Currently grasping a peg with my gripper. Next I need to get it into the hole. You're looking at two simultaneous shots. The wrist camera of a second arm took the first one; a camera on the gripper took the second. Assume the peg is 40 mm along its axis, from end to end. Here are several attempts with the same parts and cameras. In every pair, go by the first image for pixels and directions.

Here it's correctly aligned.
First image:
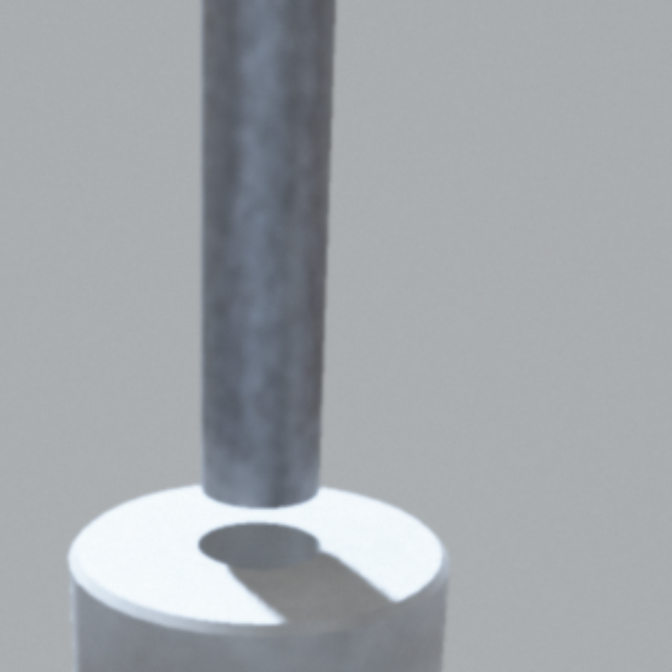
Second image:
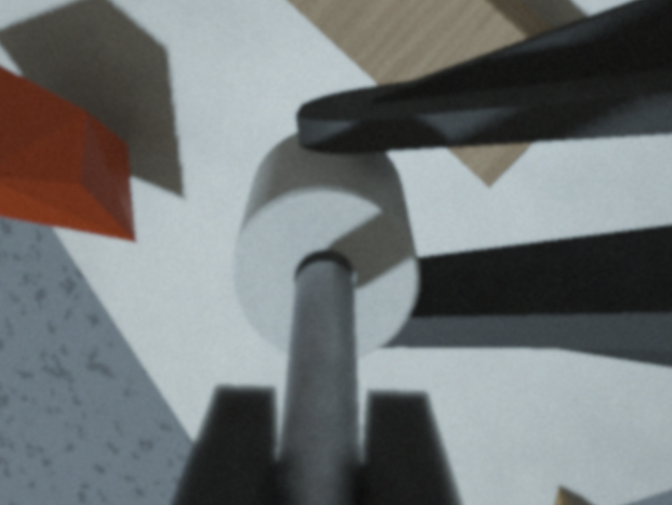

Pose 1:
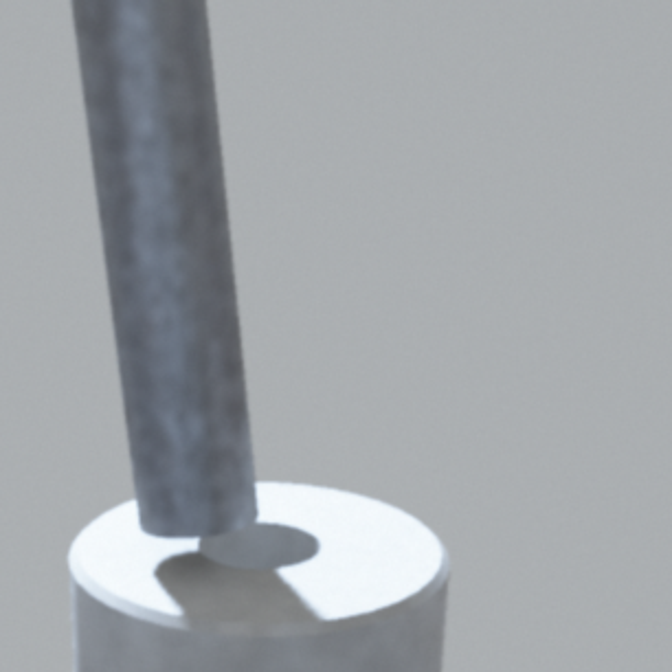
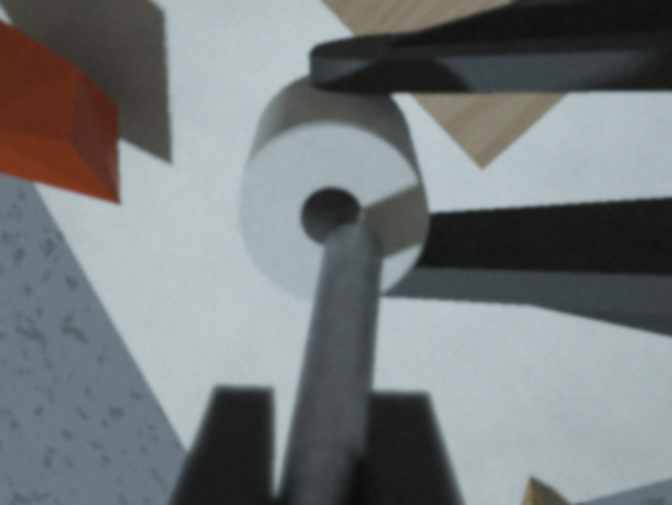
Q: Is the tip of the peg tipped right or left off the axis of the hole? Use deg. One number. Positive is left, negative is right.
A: -6
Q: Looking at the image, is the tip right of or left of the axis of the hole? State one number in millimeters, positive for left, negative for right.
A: 2.7
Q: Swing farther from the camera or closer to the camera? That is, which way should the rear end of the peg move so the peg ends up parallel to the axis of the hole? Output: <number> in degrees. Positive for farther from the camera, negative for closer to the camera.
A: -5
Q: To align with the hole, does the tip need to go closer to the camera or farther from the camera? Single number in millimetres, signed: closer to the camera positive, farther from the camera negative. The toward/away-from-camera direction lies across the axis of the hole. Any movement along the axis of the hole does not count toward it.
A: -1.7
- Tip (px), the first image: (199, 520)
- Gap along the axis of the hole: 1.9 mm

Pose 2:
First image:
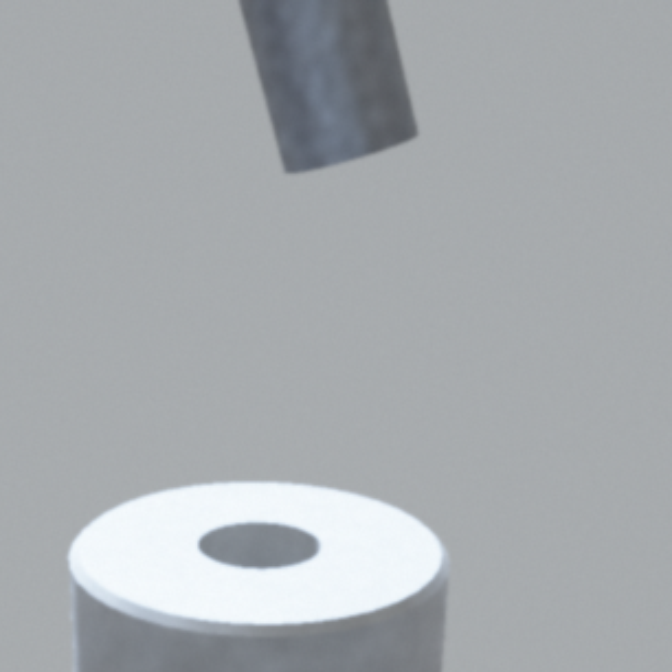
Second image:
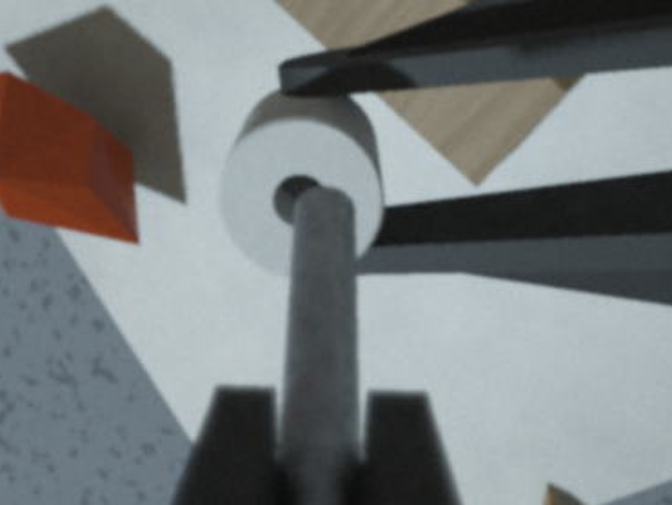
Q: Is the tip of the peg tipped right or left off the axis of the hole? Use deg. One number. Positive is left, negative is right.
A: -17
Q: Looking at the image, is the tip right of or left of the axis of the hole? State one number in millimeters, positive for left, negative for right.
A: -3.4
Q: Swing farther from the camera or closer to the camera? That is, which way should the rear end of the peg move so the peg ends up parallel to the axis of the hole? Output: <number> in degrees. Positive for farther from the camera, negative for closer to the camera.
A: -1
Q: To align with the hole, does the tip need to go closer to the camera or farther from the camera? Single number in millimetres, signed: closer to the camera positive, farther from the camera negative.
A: -3.2
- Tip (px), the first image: (351, 153)
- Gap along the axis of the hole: 17.8 mm

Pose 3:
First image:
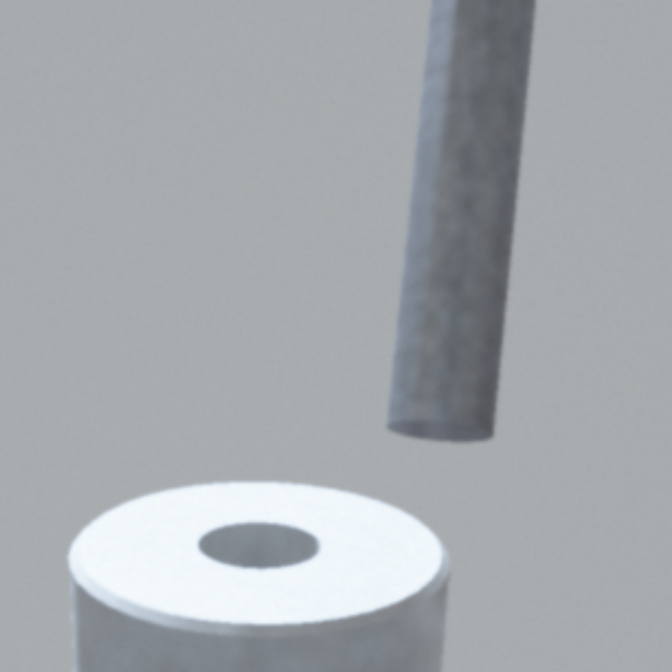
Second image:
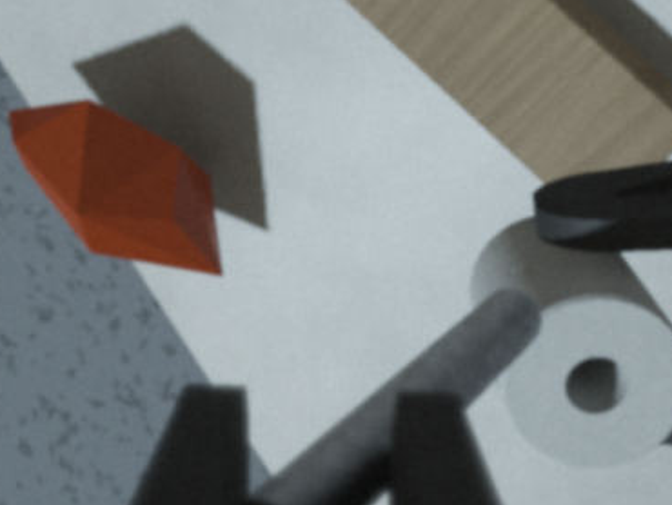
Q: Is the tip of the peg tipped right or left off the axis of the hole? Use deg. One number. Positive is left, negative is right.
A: 4
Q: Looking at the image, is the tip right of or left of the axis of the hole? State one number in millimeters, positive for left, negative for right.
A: -8.3
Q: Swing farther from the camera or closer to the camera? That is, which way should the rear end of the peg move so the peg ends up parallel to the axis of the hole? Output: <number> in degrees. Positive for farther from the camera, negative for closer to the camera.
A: -28
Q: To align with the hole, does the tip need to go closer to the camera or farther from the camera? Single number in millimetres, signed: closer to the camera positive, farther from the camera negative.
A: 8.0
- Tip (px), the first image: (439, 431)
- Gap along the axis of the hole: 3.2 mm
